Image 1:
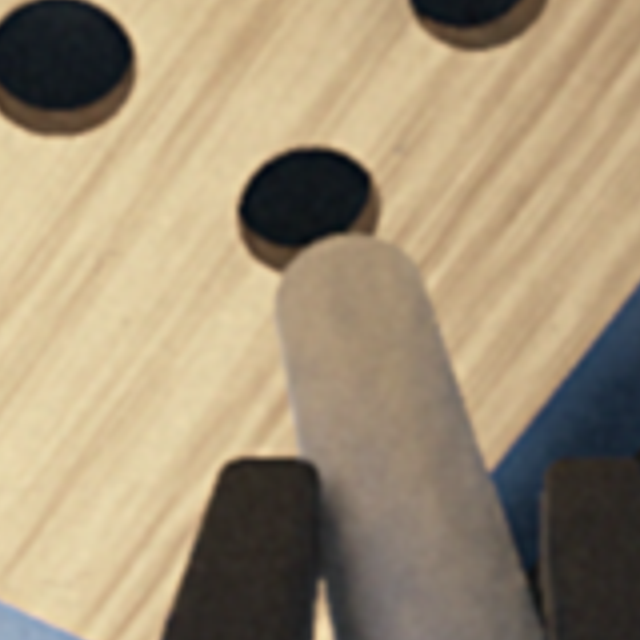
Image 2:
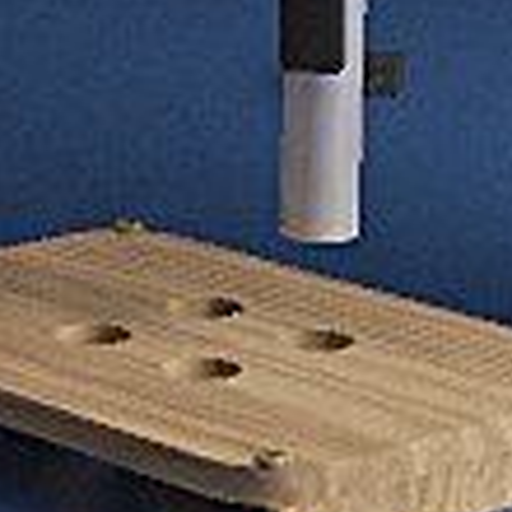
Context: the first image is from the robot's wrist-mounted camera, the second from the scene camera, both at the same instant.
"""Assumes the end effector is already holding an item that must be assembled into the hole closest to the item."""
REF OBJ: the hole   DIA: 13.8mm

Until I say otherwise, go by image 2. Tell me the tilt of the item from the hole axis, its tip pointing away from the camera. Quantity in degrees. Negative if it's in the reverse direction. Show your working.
If it were straight, the item would be seen about 76° from end-on
It's seen about 75° from end-on
Its tail end leans 76 - 75 = 1° towards the camera, so its tip points away from the camera
Final answer: 1
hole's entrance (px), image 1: (309, 212)
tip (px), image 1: (350, 304)
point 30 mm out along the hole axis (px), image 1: (354, 373)
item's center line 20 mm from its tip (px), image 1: (382, 429)
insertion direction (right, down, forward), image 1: [-0.19, -0.36, 0.92]
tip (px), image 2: (318, 232)
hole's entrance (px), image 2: (315, 340)
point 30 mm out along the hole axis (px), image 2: (320, 170)
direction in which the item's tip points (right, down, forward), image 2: [-0.01, 0.96, 0.27]
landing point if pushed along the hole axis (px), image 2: (315, 338)
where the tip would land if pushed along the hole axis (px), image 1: (322, 209)
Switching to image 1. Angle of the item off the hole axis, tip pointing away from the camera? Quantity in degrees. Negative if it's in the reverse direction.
0
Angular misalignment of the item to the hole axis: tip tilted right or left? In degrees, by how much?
1 degree right
